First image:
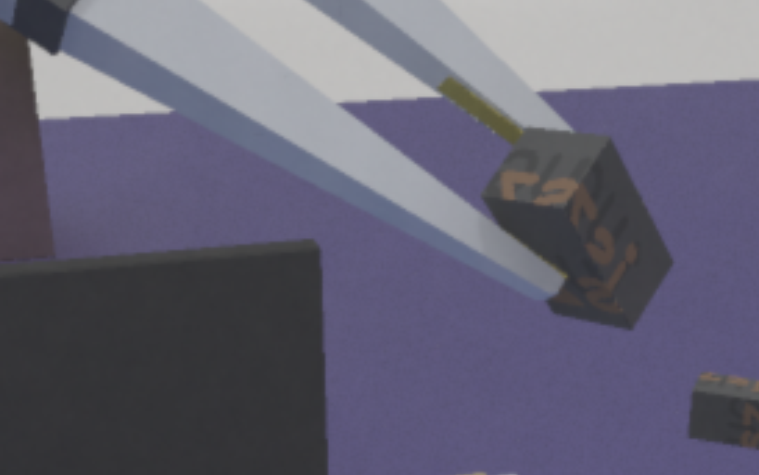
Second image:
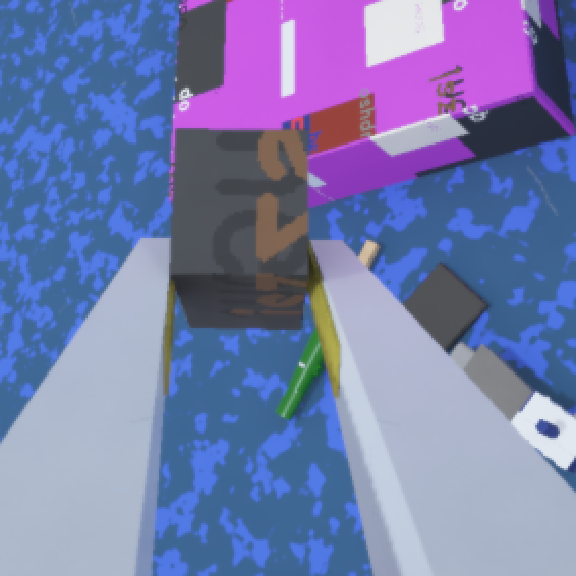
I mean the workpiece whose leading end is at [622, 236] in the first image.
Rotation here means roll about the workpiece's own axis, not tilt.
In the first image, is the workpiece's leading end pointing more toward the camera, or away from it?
Toward
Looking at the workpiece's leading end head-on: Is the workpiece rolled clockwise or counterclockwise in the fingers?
Clockwise
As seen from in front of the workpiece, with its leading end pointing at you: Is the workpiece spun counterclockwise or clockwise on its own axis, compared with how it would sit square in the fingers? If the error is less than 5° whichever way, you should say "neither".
neither
